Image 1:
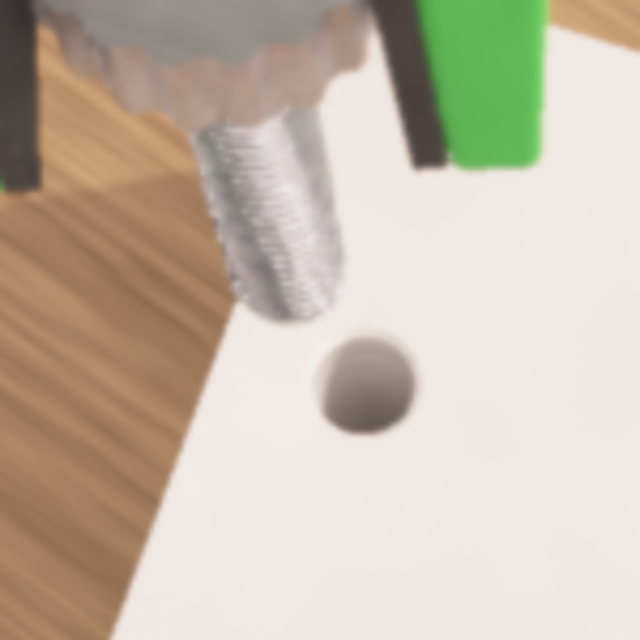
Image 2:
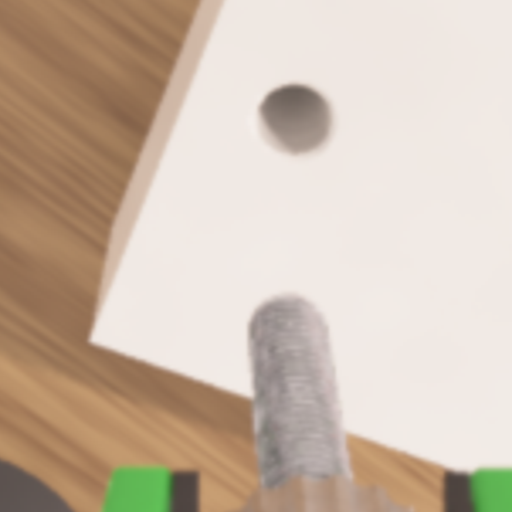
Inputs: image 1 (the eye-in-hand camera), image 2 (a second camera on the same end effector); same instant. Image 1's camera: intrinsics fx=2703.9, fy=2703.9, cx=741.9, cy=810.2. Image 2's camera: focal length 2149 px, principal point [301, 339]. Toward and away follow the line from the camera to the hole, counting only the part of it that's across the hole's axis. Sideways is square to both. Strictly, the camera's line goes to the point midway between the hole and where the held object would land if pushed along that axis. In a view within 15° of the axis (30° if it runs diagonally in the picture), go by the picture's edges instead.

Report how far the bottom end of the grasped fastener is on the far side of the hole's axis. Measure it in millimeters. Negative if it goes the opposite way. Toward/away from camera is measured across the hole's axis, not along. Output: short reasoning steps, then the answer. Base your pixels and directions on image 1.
Image 1: tip at [289, 273], hole at [362, 383]
Image 2: tip at [287, 327], hole at [293, 121]
Let g be the gap along the axis, d the offset away from image 1's camera, and s the offset to the right in image 1
s ≈ -2.2 mm
In image 1 it looks 8.5 mm out along the axis: 0.33 g + 0.94 d + 0.01 s = 8.5
In image 2 it looks 19.8 mm out along the axis: 0.35 g - 0.89 d - 0.29 s = 19.8
Solving: g = 41.1 mm, d = -5.4 mm
So: -5.4
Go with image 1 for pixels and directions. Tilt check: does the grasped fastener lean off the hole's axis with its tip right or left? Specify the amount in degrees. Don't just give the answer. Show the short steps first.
Tip at [289, 273]
30 mm back along its center line: [244, 81]
If it were straight, that would be at [213, 83]
The difference has a component of 29.7 px right
At about 17.72 px/mm, that's 29.7 / 17.72 = 1.7 mm
Its rear end leans asin(1.7 / 30) = 3° that way, so its tip points left
So: 3 deg left
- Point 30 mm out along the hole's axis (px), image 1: [314, 251]
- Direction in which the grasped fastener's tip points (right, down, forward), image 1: [-0.08, 0.17, 0.98]
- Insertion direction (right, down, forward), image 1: [-0.02, 0.16, 0.99]
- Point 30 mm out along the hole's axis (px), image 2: [292, 228]
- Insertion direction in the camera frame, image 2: [0.00, -0.45, 0.90]
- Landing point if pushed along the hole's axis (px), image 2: [289, 169]
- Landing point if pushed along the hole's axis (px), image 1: [360, 451]
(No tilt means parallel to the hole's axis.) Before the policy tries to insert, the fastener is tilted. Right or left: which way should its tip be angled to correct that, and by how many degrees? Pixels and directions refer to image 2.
Right, 3 degrees
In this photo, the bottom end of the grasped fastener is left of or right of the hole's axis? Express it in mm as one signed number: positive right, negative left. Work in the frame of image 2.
-0.4
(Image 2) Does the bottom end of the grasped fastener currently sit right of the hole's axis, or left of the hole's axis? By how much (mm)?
0.4 mm left
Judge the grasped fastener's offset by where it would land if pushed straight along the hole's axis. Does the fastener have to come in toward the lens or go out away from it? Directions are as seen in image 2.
in
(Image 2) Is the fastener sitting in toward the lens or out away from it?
out
